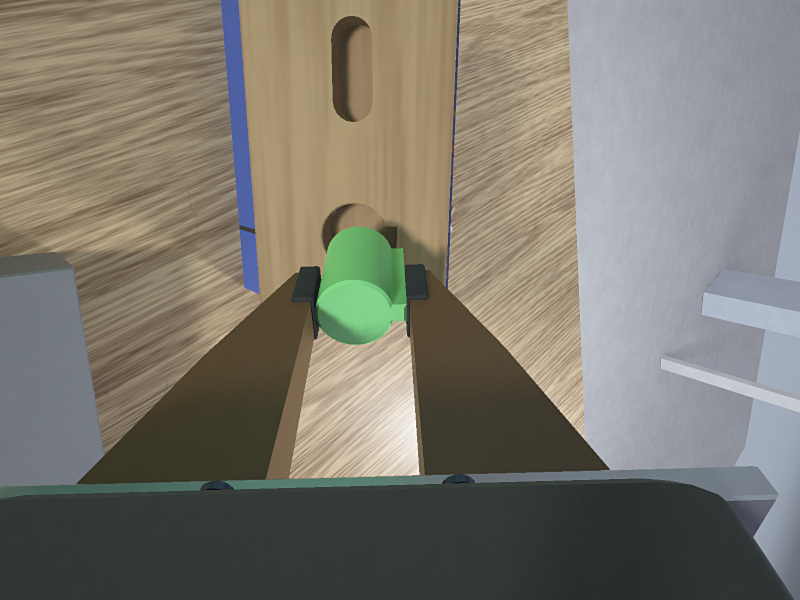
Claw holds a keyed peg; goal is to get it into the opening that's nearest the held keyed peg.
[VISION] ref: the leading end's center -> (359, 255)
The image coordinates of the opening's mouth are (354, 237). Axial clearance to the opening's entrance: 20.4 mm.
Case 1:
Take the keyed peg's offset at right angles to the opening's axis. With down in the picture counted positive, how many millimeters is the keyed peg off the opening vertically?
2.0 mm
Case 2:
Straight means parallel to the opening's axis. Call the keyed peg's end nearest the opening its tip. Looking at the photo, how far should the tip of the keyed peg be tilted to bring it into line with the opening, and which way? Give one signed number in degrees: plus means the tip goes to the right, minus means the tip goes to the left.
7.1°
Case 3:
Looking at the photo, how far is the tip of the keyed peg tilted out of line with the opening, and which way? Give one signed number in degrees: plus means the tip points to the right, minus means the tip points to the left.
-7.1°
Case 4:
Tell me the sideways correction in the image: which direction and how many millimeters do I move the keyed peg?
Left, 5.6 mm
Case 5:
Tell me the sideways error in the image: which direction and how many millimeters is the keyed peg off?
Right, 5.6 mm
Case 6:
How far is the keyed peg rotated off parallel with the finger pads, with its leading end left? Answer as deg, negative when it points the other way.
0.0
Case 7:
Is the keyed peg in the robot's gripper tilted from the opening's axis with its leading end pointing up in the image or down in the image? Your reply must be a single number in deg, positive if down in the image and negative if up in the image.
-14.7
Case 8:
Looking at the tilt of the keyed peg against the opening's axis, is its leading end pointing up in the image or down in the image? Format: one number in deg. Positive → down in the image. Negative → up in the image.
-14.7
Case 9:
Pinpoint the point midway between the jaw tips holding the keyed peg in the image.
(363, 284)
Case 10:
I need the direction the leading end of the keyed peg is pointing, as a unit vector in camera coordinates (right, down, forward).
[-0.03, -0.53, 0.84]
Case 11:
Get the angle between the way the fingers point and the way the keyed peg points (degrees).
0.0°
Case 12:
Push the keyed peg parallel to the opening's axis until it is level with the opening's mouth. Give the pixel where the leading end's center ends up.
(369, 243)
